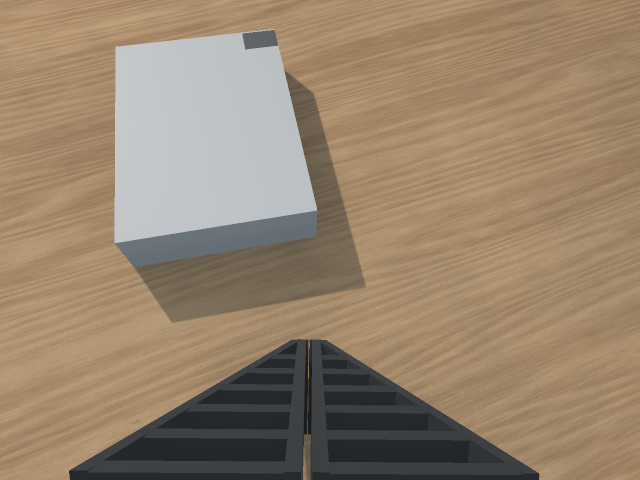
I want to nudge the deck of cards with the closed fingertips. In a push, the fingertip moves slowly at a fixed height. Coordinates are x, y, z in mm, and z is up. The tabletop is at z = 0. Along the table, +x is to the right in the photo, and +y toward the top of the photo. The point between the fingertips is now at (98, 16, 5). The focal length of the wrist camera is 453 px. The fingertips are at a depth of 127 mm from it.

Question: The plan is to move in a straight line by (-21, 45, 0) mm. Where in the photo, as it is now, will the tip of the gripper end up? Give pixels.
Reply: (244, 215)

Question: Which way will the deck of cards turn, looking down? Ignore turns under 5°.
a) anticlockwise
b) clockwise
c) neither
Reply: c

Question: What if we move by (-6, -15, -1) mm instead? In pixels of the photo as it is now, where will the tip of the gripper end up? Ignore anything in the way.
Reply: (283, 409)

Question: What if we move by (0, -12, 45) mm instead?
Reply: (309, 359)

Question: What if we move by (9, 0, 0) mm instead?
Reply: (339, 354)
